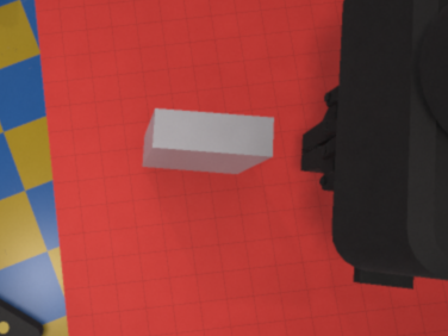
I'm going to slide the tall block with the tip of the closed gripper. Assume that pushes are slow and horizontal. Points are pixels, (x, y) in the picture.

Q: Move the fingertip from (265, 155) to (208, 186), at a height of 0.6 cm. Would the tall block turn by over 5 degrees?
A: Yes.
